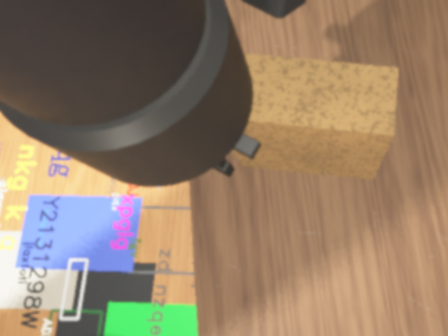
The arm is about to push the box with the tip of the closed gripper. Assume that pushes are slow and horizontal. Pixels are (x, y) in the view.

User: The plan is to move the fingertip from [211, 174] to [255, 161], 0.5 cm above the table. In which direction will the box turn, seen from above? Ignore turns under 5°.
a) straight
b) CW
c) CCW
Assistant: a
